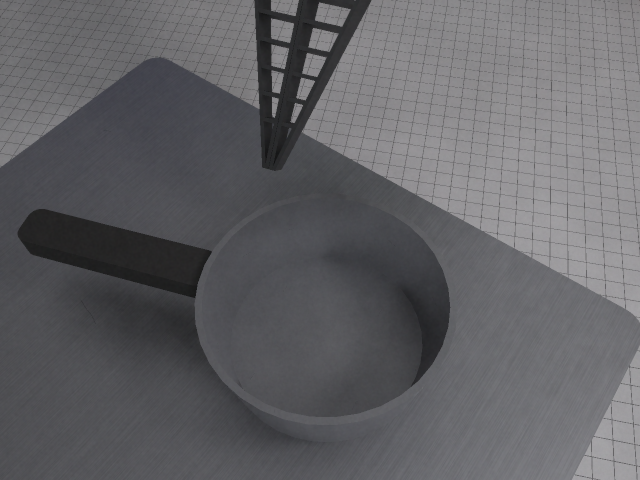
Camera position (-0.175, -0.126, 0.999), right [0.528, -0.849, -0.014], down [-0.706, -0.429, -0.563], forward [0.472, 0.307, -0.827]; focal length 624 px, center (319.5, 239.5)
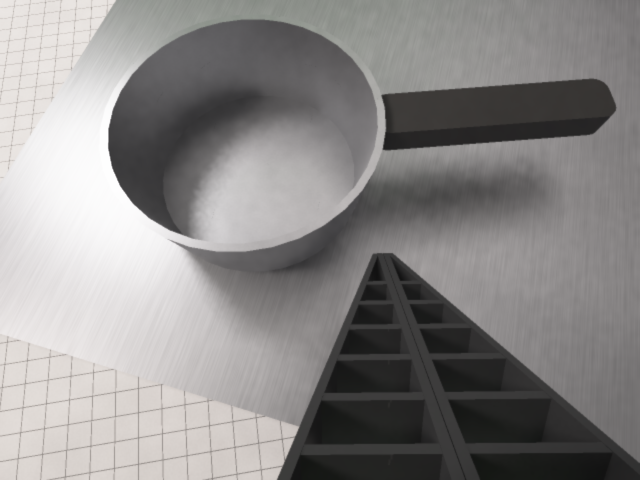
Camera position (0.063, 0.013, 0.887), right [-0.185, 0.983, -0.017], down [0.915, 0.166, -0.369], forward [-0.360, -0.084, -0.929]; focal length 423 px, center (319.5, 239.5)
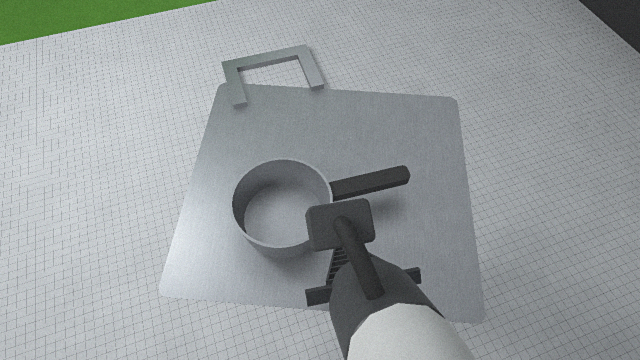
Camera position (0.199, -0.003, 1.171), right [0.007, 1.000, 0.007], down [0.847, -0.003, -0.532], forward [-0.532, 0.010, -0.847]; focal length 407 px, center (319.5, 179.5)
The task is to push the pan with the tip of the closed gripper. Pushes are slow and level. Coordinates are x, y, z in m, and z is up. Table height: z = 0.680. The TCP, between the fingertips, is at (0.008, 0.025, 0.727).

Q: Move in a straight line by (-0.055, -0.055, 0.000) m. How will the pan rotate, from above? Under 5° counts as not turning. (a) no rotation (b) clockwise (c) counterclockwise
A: a

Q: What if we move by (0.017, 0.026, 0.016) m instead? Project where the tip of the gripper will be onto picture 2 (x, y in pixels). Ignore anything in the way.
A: (457, 313)

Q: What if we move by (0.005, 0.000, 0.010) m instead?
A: (383, 271)

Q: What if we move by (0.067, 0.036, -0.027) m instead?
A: (441, 464)
